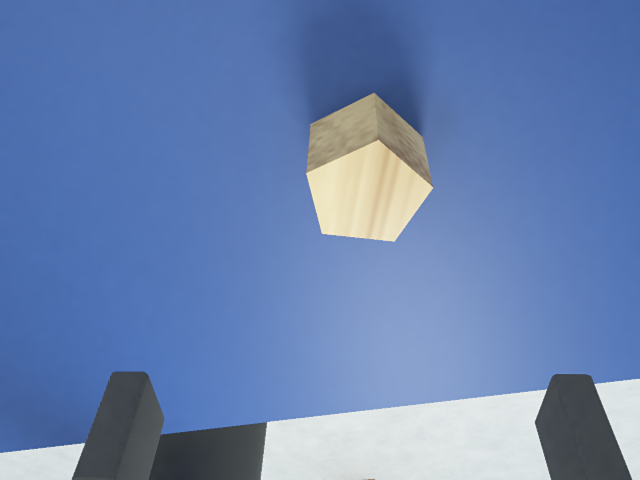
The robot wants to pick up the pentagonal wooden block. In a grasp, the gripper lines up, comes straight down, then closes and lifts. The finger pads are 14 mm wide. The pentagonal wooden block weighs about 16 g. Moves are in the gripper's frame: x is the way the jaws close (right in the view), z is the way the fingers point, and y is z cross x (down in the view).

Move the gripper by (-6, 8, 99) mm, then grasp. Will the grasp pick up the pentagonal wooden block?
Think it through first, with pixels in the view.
Open fingertips: (217, 164) and (442, 161)
Their height above the table: 3 mm
Way in: clear.
The fingers overlap it by 26 mm from their tips.
Width at the pads: 34 mm
Once gripped, the pads press on it about 20° from head-on.
Weight: about 16 g
Center of mass: (365, 170), 4 mm horizontally from the middle of where it's gripped
The pads can hold that.
Answer: Yes.
